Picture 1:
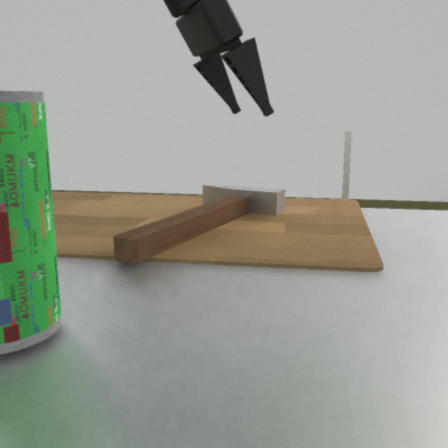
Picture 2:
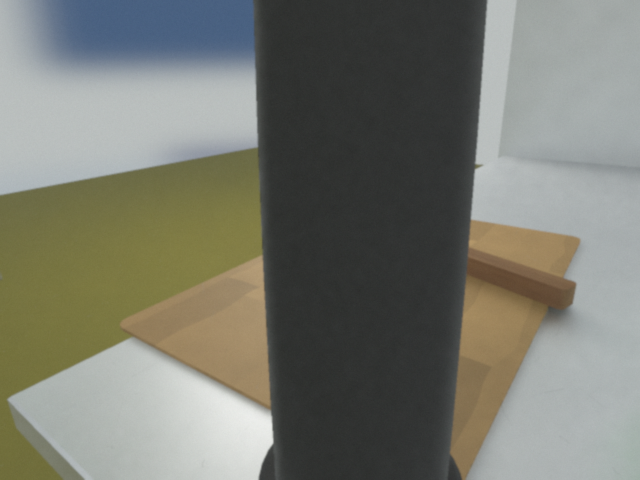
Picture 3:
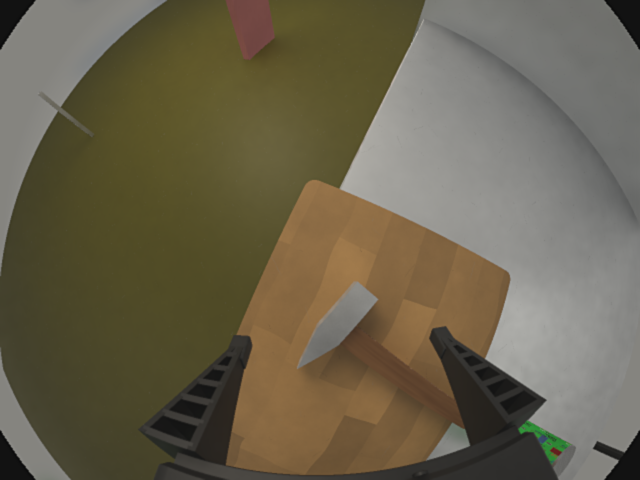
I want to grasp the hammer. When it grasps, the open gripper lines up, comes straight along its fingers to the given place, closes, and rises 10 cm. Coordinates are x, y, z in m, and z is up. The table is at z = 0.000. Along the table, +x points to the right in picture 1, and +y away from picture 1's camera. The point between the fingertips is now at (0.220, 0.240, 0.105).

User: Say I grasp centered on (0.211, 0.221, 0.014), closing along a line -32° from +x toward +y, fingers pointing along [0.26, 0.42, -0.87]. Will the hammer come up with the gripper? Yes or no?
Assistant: Yes
